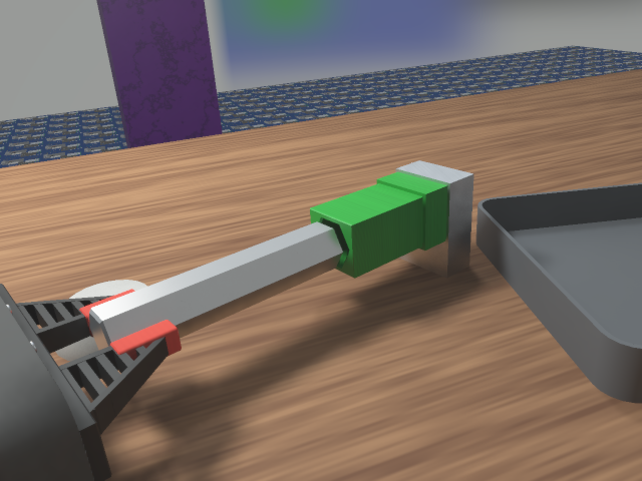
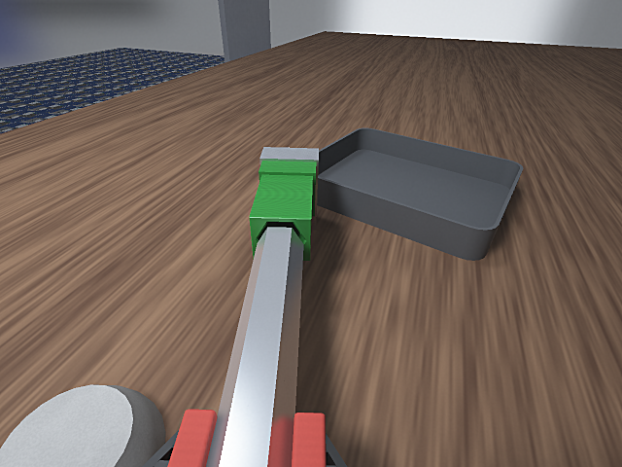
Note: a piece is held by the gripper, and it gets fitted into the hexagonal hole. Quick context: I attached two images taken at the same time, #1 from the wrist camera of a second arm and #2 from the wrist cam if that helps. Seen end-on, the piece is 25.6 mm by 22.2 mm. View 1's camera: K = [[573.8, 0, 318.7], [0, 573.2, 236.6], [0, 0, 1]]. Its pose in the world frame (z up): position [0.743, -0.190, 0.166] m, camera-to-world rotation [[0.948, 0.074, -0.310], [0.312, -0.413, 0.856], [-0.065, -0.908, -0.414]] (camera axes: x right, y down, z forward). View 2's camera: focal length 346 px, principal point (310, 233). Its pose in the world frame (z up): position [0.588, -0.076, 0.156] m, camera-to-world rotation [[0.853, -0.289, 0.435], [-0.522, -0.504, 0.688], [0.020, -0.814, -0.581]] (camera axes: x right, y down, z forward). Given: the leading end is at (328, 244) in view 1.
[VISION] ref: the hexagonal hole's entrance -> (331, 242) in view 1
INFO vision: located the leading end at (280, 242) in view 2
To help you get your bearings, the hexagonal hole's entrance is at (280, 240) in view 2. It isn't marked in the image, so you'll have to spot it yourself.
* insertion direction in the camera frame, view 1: [0.77, -0.31, 0.55]
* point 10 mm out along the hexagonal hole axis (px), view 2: (279, 251)
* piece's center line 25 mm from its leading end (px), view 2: (276, 273)
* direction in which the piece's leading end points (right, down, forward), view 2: [0.01, -0.58, 0.81]
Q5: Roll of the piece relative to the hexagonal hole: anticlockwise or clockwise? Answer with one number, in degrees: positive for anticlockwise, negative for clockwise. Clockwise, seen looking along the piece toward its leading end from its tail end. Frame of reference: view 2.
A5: 0
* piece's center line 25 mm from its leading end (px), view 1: (289, 260)
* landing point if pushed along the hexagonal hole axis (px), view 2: (281, 240)
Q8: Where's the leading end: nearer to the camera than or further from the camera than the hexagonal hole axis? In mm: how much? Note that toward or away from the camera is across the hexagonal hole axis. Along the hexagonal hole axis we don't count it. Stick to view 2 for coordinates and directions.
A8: 0 mm
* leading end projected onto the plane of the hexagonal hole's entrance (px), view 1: (331, 242)
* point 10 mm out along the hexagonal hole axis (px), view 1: (316, 249)
